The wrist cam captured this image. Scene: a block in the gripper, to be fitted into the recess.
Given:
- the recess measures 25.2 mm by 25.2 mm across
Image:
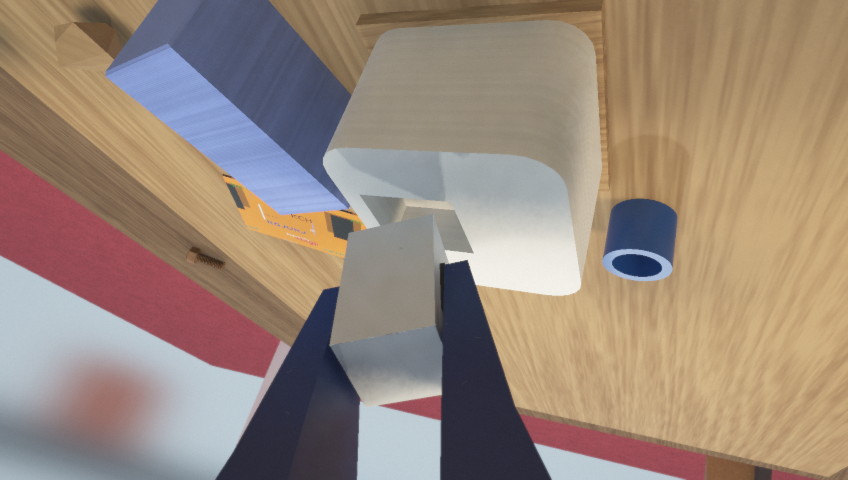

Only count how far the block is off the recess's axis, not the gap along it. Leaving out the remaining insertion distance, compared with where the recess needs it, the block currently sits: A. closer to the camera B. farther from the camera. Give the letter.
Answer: A
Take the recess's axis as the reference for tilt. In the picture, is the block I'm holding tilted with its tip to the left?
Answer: Yes
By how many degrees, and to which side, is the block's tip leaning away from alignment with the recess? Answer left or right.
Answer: 11 degrees, left
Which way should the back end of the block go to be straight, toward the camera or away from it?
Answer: Away from the camera, by 27°.
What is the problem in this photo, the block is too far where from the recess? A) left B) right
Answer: A
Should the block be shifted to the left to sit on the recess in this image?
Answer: No
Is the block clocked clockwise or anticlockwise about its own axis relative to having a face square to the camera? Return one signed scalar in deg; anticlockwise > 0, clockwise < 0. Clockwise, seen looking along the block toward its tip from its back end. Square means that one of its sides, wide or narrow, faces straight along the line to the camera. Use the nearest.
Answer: 19
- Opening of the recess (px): [418, 225]
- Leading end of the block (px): [403, 255]
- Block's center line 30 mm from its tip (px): [398, 347]
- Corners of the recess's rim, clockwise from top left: [359, 194], [450, 201], [474, 253], [392, 243]
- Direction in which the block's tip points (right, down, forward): [0.00, -0.63, 0.78]
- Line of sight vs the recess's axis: 63°
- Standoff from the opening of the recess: 11 mm
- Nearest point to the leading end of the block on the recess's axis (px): [406, 260]
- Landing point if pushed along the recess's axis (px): [415, 219]
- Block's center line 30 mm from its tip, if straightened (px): [363, 368]
